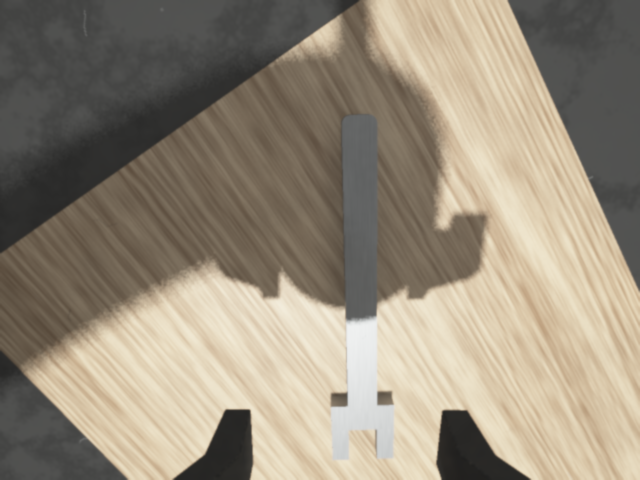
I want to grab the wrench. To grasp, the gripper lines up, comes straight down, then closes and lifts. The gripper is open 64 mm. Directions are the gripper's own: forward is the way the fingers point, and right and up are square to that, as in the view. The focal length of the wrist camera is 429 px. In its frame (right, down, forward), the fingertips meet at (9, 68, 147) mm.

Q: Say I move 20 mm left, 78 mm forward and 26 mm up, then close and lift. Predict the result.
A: A finger hits the wrench on the way in.
